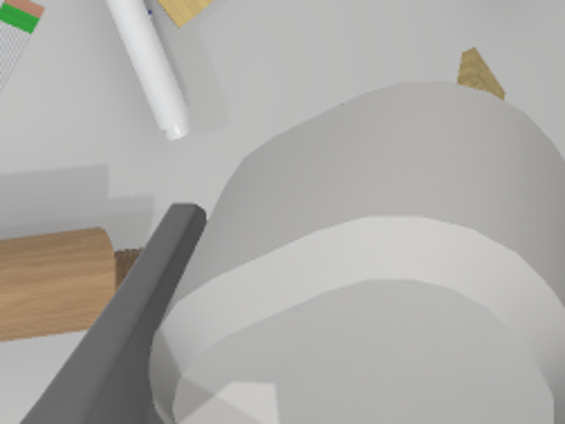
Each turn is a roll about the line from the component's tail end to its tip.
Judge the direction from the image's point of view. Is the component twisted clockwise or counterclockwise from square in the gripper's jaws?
Counterclockwise
